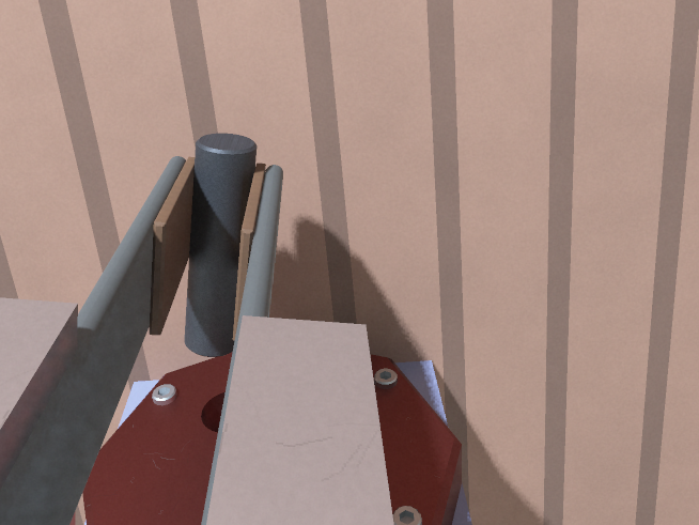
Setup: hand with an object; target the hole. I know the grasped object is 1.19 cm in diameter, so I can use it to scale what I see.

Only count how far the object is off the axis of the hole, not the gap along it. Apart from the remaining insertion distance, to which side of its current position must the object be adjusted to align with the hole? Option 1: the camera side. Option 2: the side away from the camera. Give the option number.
1

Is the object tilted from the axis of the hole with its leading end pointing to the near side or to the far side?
near side

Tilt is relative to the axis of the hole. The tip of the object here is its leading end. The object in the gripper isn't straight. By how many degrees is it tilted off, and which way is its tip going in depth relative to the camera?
1.9°, tip toward the camera

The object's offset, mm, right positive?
-2 mm

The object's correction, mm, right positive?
2 mm

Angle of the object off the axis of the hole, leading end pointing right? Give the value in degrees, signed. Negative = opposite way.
-10.1

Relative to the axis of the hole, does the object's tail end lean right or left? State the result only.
right
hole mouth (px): (230, 410)
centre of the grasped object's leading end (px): (212, 341)
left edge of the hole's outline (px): (201, 417)
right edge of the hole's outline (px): (258, 404)
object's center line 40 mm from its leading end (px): (225, 165)
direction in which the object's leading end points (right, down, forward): [-0.11, 0.96, 0.26]
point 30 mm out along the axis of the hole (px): (214, 294)

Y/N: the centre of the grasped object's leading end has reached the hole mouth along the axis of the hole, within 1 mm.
no
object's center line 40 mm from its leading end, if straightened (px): (188, 170)
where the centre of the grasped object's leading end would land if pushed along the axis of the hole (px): (221, 406)
